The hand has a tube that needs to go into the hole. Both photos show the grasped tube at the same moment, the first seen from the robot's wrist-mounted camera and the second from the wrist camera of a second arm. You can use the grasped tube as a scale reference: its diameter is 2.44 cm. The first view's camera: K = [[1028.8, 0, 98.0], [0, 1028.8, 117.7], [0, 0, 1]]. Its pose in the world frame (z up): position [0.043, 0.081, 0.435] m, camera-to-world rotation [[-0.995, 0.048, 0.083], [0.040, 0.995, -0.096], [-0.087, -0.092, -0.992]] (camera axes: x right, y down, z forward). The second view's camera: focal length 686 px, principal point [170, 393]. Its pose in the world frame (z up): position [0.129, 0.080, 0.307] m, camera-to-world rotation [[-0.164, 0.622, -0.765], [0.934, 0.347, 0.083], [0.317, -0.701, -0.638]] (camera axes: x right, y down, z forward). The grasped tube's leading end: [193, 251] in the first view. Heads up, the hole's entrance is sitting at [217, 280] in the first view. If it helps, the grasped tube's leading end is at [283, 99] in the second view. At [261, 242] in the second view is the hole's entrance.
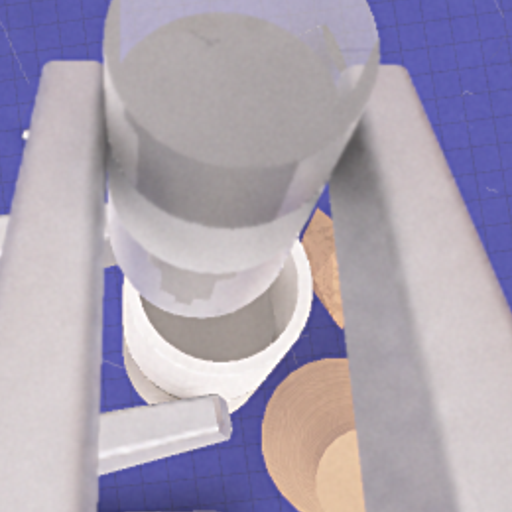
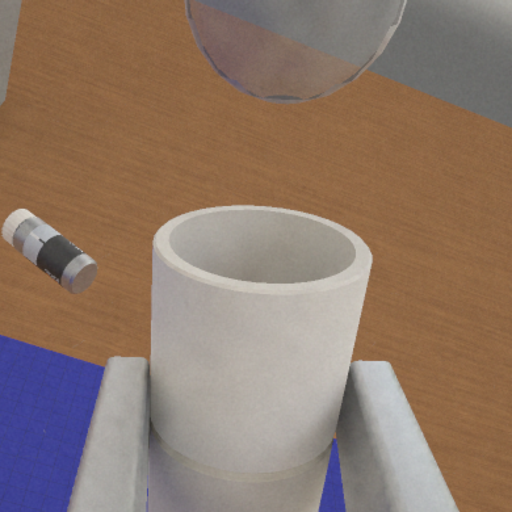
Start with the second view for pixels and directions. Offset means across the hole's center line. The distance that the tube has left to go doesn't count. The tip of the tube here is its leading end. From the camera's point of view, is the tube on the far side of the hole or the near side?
The near side

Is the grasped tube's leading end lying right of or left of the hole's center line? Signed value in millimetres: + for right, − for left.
0.6

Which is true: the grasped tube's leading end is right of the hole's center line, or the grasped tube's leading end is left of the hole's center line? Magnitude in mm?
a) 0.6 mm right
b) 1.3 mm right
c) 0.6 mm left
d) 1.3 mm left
a
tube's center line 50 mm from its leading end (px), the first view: [226, 106]
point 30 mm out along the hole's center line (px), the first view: [237, 226]
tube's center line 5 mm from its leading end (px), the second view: [287, 52]
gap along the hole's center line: 20.2 mm
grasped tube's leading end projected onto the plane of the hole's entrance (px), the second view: [264, 258]
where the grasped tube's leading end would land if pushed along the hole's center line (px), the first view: [185, 285]

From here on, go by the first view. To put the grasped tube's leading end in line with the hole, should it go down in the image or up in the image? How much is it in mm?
up, 0.7 mm

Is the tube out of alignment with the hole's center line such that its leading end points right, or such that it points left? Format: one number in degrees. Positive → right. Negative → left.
0

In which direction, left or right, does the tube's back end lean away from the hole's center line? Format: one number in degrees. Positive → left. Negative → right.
0
